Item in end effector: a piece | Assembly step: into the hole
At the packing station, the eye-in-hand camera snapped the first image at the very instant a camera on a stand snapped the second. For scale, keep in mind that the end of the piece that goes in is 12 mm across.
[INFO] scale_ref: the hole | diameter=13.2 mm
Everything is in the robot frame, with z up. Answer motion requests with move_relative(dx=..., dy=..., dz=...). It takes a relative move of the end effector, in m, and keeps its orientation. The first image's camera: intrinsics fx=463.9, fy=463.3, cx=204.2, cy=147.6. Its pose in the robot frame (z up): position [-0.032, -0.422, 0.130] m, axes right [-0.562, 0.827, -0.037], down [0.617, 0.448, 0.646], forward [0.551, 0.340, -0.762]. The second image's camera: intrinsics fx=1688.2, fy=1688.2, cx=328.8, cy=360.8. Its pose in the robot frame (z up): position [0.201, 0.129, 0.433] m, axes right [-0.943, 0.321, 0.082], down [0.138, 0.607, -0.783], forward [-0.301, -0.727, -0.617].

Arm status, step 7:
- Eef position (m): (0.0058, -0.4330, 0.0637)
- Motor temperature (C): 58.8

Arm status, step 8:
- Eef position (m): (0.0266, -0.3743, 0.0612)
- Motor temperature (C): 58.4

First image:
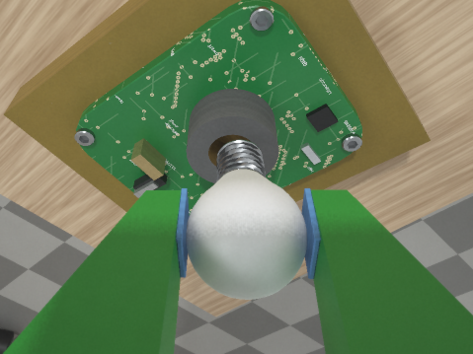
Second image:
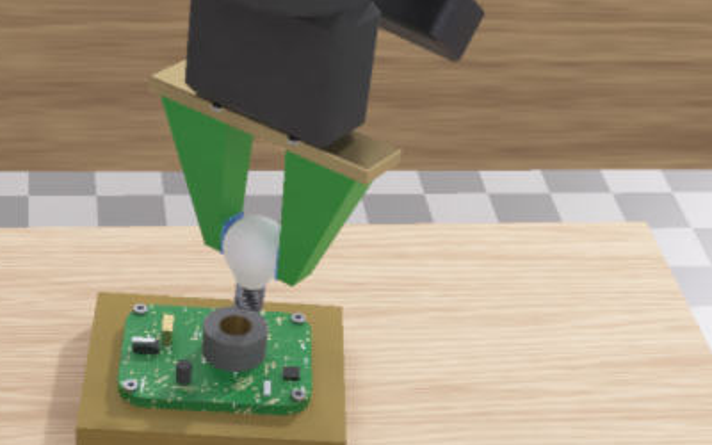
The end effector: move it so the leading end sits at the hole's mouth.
move_relative(dx=0.0053, dy=0.0017, dz=-0.0075)

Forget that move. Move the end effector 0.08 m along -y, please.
move_relative(dx=0.0000, dy=-0.0800, dz=0.0000)

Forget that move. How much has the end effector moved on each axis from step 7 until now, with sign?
(0.0208, 0.0587, -0.0025)

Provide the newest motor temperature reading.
58.4 C
